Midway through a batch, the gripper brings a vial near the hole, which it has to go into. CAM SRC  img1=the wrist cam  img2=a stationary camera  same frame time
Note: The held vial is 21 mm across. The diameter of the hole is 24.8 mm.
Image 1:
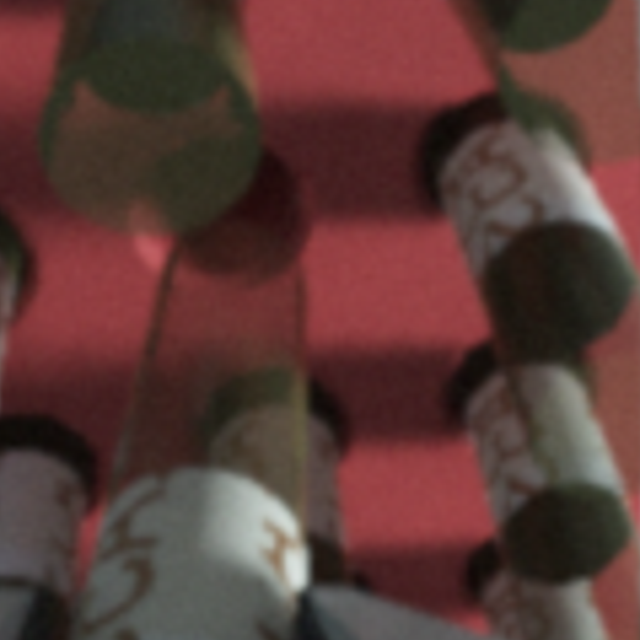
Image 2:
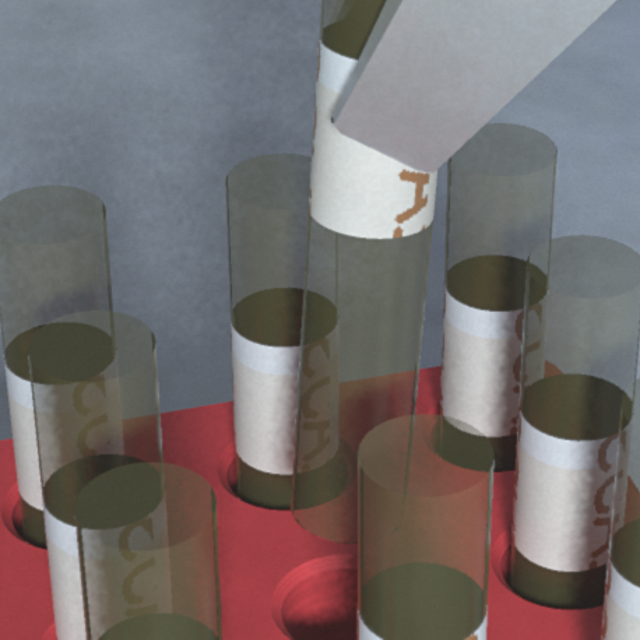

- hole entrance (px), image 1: [221, 213]
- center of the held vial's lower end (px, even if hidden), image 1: [233, 286]
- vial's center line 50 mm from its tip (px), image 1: [207, 491]
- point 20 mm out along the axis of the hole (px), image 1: [225, 278]
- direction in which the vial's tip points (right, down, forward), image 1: [0.09, -0.63, 0.77]
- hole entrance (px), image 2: [347, 603]
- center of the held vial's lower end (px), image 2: [348, 514]
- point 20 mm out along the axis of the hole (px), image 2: [347, 520]
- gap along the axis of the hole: 22.3 mm
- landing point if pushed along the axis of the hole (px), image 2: [348, 607]
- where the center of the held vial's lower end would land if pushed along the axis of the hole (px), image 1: [228, 213]
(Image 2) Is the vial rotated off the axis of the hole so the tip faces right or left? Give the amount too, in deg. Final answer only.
left, 4°
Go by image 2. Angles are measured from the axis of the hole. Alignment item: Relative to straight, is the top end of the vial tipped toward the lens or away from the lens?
The top end is tipped 5° away from the lens.
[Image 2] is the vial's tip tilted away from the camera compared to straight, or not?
no
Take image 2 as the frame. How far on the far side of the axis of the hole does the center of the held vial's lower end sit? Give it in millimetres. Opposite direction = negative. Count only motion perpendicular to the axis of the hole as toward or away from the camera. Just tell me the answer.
-1.0
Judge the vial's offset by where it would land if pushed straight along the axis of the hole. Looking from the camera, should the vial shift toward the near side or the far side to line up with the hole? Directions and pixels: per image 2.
Far side
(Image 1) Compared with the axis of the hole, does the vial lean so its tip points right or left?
right
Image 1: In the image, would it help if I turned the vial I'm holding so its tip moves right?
No
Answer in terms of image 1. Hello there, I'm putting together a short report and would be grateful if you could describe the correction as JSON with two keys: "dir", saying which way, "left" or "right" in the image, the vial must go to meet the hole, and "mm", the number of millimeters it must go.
{"dir": "left", "mm": 1.0}
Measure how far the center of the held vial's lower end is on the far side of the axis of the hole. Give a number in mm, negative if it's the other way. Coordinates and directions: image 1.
0.0
